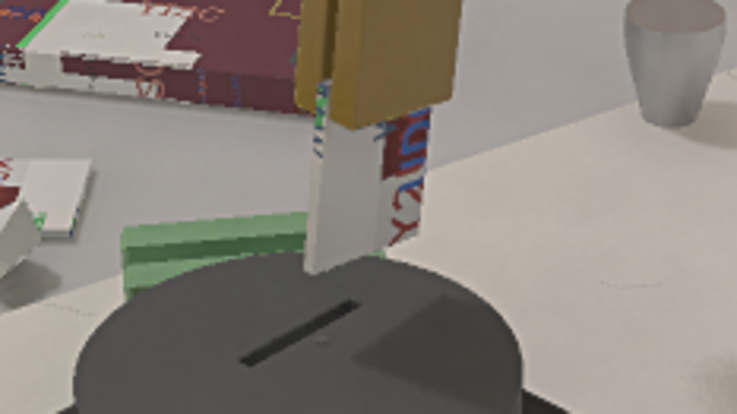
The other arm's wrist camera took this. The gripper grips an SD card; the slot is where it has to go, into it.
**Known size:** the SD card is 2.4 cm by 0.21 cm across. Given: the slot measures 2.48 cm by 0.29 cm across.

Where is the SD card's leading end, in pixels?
(362, 253)
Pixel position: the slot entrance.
(301, 331)
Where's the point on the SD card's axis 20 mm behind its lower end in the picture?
(372, 139)
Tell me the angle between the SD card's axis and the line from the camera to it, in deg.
64°
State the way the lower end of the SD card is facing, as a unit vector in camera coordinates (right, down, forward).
[-0.12, 0.90, 0.42]
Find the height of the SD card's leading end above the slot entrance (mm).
10.7 mm
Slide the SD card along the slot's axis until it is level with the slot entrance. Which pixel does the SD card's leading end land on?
(363, 309)
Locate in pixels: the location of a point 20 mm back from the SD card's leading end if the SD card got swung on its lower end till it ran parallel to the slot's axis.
(359, 143)
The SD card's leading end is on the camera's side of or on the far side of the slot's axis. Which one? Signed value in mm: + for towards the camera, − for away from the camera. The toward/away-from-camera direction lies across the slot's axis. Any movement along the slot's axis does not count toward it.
-5.9
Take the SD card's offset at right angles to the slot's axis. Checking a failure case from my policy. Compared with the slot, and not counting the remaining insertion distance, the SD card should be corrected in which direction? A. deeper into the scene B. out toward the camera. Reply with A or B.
B
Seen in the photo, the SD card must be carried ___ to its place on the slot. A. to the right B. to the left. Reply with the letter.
B
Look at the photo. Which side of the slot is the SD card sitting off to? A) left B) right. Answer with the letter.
B
